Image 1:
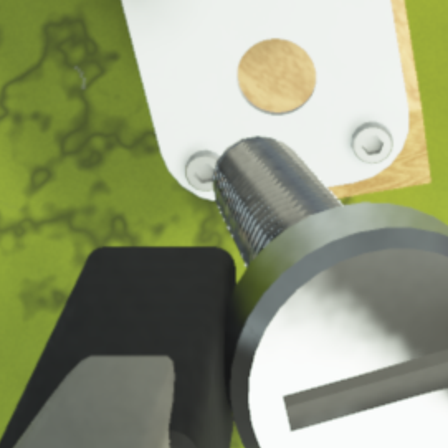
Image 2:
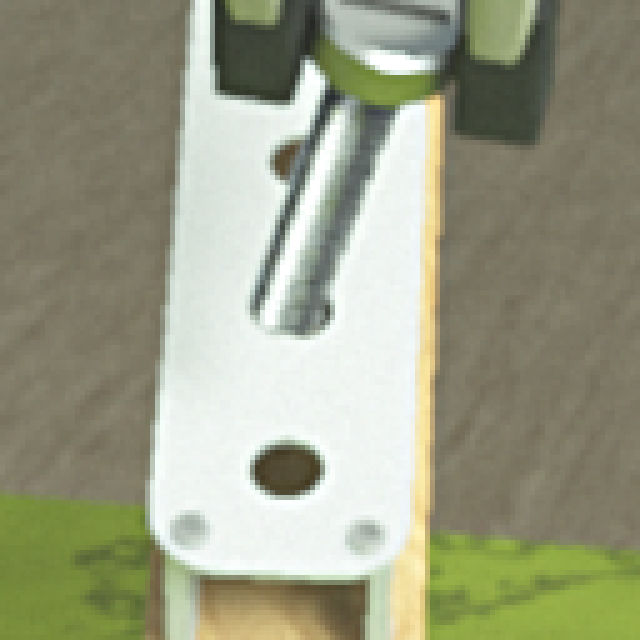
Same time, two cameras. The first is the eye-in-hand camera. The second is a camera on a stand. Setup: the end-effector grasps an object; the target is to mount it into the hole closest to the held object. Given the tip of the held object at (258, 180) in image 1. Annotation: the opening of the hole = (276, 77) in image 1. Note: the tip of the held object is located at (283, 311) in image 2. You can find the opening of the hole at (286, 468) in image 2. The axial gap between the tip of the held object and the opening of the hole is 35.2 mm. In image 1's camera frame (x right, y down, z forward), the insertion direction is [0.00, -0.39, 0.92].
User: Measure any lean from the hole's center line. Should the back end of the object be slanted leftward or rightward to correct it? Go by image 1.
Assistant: It should be slanted leftward.

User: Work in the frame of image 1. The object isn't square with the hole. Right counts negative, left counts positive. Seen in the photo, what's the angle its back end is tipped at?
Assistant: -11°

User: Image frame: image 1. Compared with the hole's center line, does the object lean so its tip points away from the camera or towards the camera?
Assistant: Away

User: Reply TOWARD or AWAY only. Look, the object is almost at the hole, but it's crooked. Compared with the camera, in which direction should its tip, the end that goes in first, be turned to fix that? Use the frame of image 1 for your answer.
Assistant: TOWARD

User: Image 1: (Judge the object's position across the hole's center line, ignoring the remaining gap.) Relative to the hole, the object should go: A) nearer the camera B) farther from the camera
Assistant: A
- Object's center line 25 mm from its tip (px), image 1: (302, 248)
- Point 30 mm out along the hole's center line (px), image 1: (261, 156)
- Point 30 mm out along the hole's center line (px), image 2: (285, 332)
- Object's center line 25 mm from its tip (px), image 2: (333, 176)
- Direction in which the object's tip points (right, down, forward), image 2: [-0.15, 0.65, 0.75]
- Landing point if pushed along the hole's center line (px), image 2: (285, 472)
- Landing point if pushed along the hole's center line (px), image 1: (276, 82)

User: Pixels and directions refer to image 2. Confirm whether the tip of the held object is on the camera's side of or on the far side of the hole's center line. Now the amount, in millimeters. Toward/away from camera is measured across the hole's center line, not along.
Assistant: 1 mm to the camera's side
